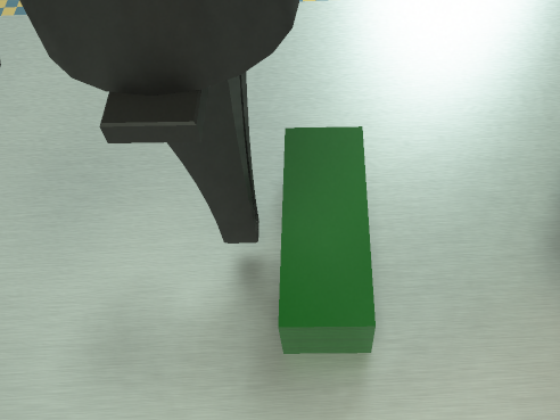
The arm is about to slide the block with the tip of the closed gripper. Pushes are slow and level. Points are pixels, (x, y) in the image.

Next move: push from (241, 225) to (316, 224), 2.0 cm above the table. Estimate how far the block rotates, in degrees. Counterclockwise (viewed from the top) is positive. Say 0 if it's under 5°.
0
